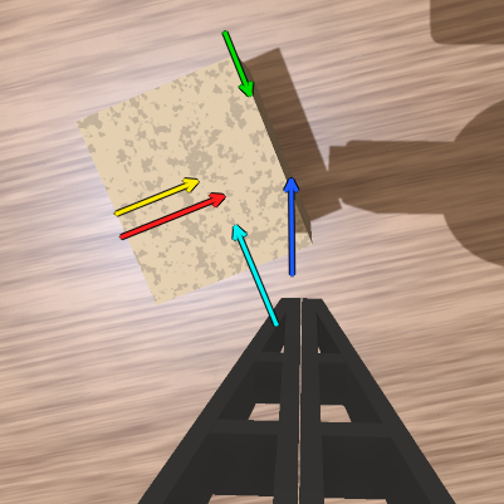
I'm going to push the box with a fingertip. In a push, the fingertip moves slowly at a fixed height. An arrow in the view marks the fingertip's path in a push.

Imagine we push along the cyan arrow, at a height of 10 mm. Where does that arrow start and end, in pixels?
From [276, 324] to [235, 227]

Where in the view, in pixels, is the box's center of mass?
[207, 177]

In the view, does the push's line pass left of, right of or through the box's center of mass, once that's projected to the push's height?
Through it

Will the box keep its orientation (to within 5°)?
Yes
